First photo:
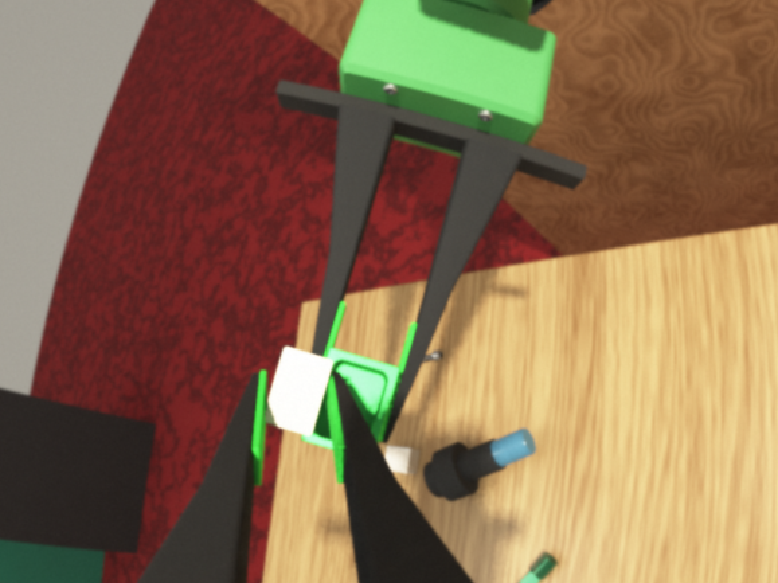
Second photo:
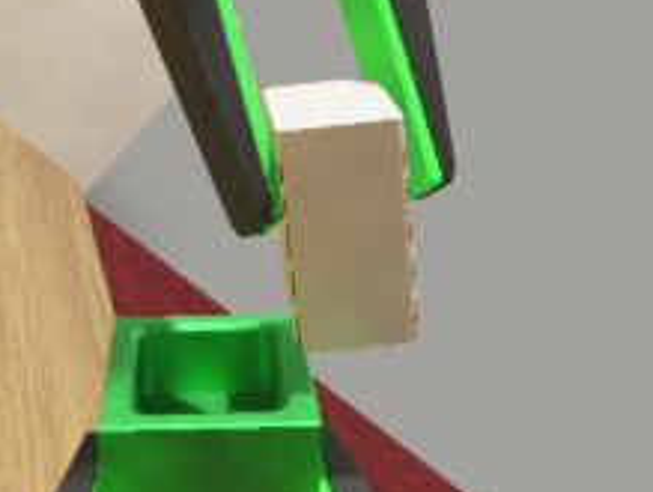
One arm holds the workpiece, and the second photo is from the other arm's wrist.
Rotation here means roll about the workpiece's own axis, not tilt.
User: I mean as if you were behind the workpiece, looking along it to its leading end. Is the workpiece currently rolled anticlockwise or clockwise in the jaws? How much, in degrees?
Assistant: clockwise, 18°
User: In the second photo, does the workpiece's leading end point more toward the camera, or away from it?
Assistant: away
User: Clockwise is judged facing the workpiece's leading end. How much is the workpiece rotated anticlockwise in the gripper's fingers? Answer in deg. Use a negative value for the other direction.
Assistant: 18
